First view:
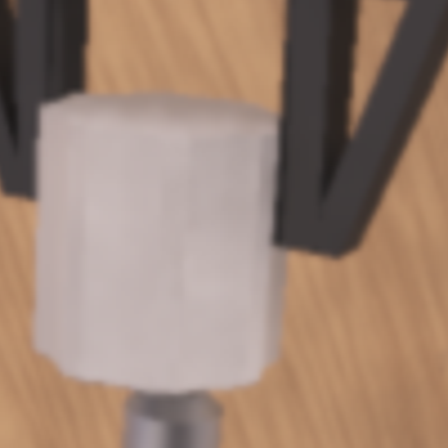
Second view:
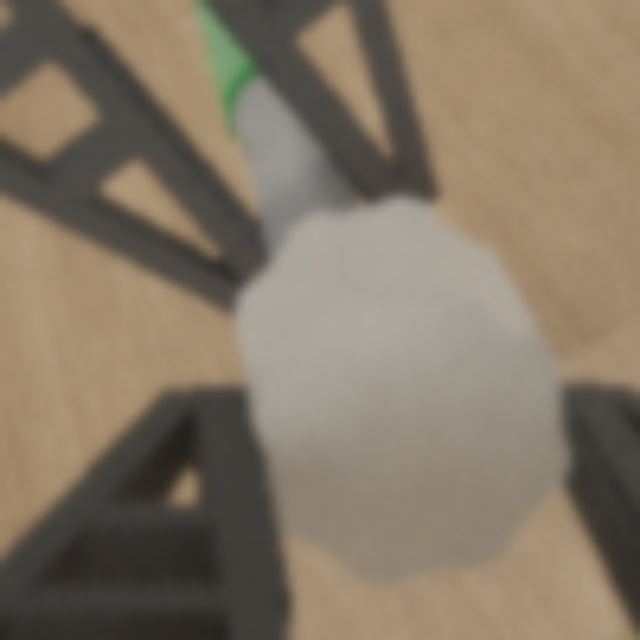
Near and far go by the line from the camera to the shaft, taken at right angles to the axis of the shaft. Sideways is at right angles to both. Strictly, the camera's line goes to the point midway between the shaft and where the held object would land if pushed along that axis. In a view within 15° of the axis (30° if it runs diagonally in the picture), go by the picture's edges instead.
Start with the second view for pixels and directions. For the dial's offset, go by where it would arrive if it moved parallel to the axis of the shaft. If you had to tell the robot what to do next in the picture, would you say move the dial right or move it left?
I'd say move it left.
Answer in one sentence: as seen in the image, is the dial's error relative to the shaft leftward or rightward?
Its error is rightward.
